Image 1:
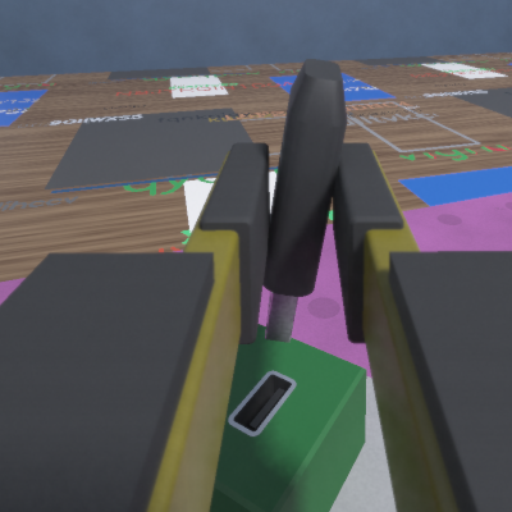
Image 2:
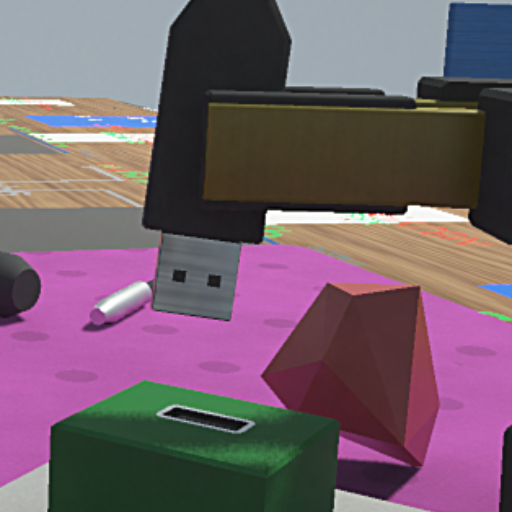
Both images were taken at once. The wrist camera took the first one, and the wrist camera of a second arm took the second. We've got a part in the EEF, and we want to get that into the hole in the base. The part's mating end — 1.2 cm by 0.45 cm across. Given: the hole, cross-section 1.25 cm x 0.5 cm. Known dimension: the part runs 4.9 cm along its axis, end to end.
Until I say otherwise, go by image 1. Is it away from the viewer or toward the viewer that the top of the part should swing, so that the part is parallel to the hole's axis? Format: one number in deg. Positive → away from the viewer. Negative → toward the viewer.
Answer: 7
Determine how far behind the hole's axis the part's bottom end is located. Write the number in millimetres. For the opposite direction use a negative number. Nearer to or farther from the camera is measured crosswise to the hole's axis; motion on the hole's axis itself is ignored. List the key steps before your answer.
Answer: Image 1: leading end at (279, 316), hole at (263, 401)
Image 2: leading end at (189, 315), hole at (205, 419)
Let g be the gap along the axis, d the offset away from image 1's camera, and s the offset to the right in image 1
s ≈ 3.1 mm
In image 1 it looks 13.0 mm out along the axis: 0.73 g + 0.69 d - 0.01 s = 13.0
In image 2 it looks -3.2 mm across the axis (right is positive): -0.98 d - 0.19 s = -3.2
Solving: g = 15.3 mm, d = 2.7 mm
Answer: 2.7
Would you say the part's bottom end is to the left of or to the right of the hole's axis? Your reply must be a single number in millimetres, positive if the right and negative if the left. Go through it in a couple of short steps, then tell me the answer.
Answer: Leading end at (279, 316), hole at (263, 401)
Gap along the axis ≈ 15.4 mm
Pushed straight in, it lands at (280, 388)
Its miss has a component of 16.6 px to the right
Scale that way ≈ 5.29 px/mm
Offset = 16.6 / 5.29 = 3.1 mm
Answer: 3.1
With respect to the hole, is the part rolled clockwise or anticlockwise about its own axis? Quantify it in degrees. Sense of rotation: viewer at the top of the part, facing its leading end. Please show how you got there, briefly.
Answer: Across its leading end, its midline runs from (267, 314) to (290, 318)
Matched to the hole, that would run from (269, 310) to (289, 322)
So it's rolled about 31° anticlockwise
Answer: anticlockwise, 31 deg
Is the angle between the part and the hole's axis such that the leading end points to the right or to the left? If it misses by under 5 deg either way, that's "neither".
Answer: left
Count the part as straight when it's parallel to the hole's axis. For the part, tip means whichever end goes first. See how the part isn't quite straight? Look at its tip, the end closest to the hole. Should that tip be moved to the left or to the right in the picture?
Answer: Right
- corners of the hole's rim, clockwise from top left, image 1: (271, 373), (292, 383), (254, 433), (231, 420)
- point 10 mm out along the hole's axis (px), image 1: (262, 353)
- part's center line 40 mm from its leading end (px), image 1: (314, 119)
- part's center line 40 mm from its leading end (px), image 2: (227, 53)
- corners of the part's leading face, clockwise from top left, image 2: (149, 308), (227, 319), (231, 321), (151, 310)
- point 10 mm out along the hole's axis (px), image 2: (208, 355)
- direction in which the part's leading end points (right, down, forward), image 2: [-0.14, 0.99, 0.02]
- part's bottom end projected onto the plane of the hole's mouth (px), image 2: (184, 412)
